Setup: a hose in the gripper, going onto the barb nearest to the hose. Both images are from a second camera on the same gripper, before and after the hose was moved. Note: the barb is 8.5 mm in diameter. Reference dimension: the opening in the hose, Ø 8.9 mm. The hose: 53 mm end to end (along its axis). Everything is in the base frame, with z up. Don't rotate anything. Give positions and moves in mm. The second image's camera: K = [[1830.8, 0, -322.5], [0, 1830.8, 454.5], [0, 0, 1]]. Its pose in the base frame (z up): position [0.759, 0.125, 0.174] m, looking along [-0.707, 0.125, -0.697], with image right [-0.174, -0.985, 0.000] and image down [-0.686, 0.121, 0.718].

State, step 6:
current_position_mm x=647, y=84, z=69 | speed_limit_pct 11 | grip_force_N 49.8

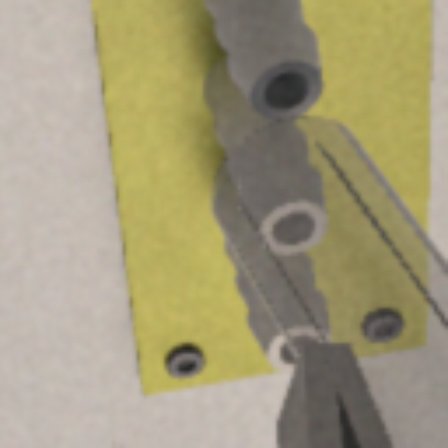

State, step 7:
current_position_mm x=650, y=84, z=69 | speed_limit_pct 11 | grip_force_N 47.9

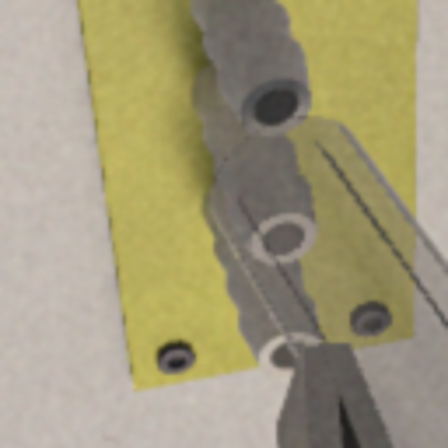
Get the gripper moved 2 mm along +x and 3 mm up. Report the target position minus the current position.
x=2, y=0, z=3
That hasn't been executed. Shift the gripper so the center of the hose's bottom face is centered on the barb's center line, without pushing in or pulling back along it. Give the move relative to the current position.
x=1, y=-1, z=0
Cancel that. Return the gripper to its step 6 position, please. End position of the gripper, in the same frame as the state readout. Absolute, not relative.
x=647, y=84, z=69
